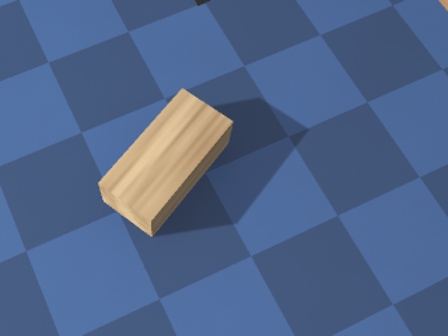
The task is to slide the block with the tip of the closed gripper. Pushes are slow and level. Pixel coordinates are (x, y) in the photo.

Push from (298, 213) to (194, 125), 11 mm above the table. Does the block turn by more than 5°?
Yes.
